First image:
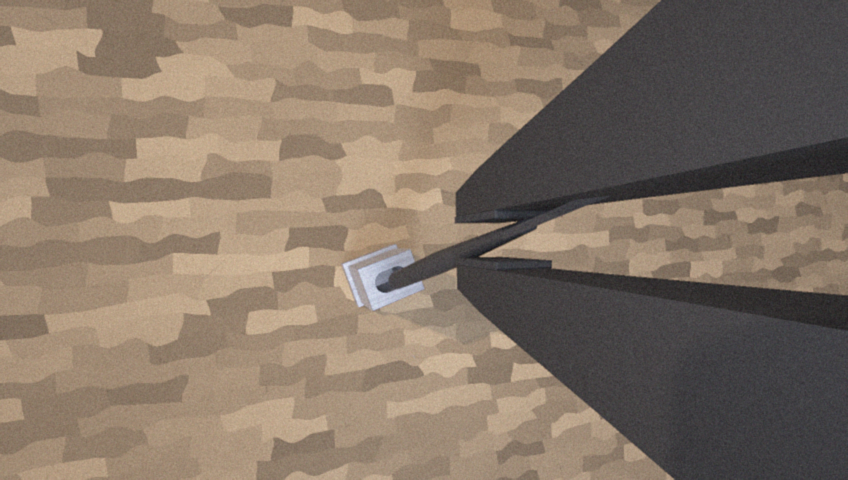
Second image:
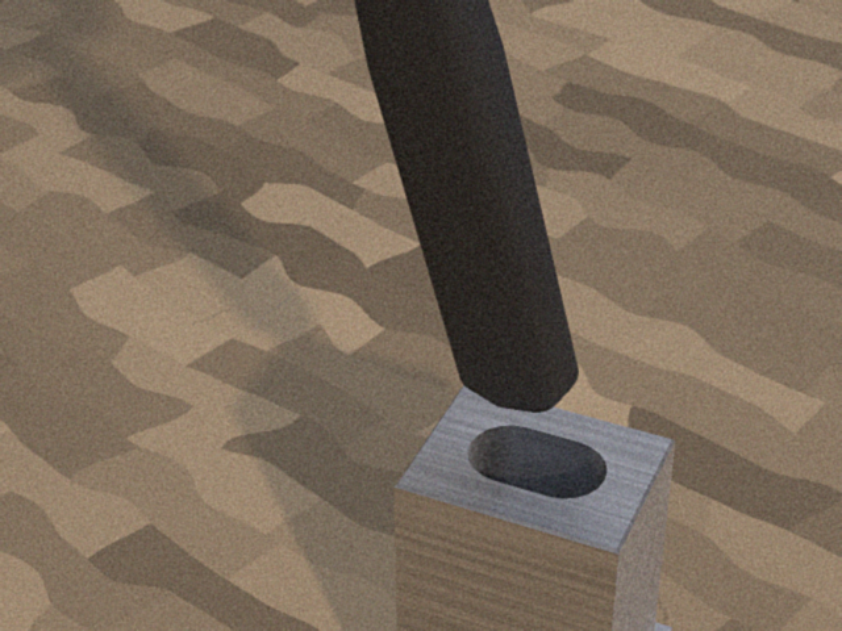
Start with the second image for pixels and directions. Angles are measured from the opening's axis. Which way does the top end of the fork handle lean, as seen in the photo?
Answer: Left
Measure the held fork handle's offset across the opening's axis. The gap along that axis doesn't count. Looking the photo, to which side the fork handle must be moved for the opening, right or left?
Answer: Right
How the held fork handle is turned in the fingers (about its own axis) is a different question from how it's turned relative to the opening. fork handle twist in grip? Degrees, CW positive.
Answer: -18°
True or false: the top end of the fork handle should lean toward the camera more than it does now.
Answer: False
